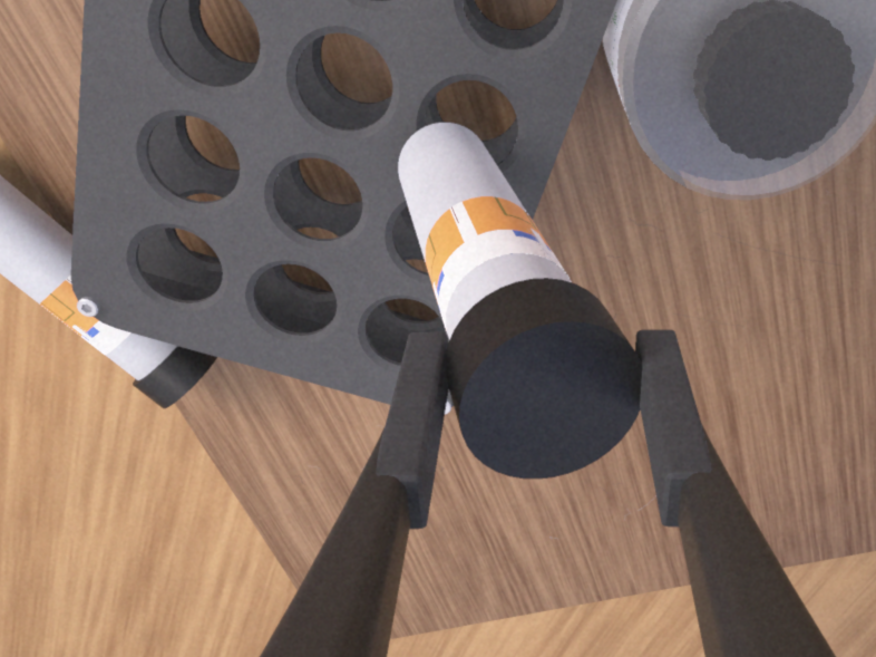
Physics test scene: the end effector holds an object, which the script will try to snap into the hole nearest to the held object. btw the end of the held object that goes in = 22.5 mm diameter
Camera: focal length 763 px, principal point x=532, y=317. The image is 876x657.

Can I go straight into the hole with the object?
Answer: No. Tilt the object's rear end 14° left and 5° farther from the camera, pivoting on its tip. Shift the object 4 mm right and 9 mm closer to the camera. Then slide it straight in.
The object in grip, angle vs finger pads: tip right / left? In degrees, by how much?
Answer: Left, 15°
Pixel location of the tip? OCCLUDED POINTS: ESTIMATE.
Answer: x=443, y=166
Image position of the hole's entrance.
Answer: x=470, y=129
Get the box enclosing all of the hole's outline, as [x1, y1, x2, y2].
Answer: [424, 81, 517, 174]
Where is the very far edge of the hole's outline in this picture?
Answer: x=458, y=172
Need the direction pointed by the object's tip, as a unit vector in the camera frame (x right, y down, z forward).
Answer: [-0.25, -0.50, 0.83]
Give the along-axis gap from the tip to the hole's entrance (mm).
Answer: 5 mm
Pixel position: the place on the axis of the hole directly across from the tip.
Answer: x=469, y=136
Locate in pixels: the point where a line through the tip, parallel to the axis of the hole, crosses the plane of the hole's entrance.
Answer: x=445, y=159
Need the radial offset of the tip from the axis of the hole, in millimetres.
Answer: 10 mm
